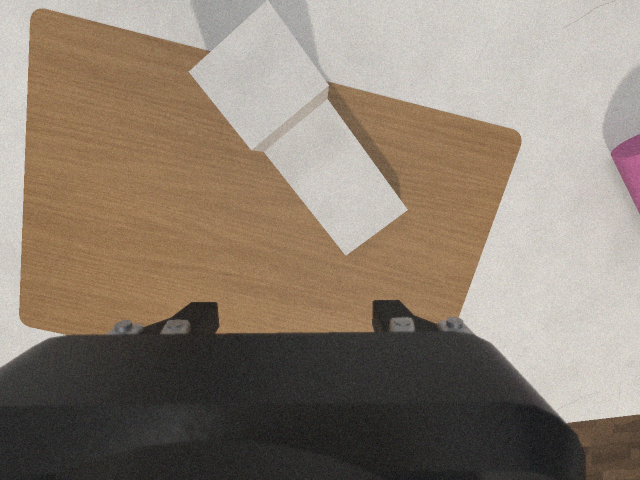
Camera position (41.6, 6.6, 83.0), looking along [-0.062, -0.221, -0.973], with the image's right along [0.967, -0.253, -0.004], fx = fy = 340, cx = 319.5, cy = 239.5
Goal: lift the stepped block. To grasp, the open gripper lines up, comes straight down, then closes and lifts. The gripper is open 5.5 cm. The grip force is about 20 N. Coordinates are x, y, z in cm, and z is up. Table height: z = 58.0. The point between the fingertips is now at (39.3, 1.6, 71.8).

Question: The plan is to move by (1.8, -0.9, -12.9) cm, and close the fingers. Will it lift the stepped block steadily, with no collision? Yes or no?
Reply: No

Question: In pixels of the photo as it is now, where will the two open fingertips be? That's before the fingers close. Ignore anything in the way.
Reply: (297, 241) and (373, 240)

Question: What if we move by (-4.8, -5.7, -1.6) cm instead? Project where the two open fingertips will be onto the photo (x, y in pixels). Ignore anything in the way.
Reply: (167, 437) and (289, 436)

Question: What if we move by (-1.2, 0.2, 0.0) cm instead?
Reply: (185, 317) and (338, 315)

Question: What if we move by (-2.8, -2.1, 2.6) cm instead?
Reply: (126, 436) and (308, 435)

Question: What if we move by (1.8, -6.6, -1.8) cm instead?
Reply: (315, 418) and (438, 417)

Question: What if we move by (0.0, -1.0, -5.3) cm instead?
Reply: (254, 286) and (361, 285)

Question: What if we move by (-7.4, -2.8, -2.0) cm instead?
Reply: (93, 390) and (216, 389)

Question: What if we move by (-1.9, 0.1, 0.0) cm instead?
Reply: (168, 325) and (321, 324)

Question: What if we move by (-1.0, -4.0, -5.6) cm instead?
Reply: (255, 339) and (356, 338)
